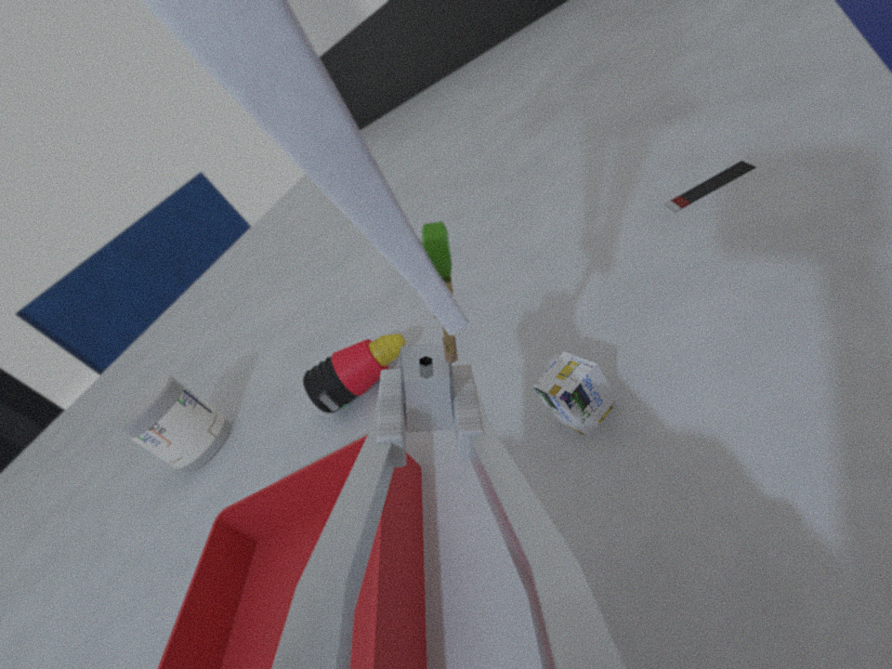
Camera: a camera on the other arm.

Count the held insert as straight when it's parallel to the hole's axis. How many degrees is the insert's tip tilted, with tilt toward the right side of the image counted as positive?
5.0°
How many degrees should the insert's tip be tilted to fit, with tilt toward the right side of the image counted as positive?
-5.0°
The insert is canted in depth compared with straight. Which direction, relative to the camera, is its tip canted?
Away from the camera
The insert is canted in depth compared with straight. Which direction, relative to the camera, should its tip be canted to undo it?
Toward the camera
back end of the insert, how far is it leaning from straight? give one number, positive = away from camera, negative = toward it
-4.3°
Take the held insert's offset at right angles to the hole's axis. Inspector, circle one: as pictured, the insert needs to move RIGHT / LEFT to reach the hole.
Left
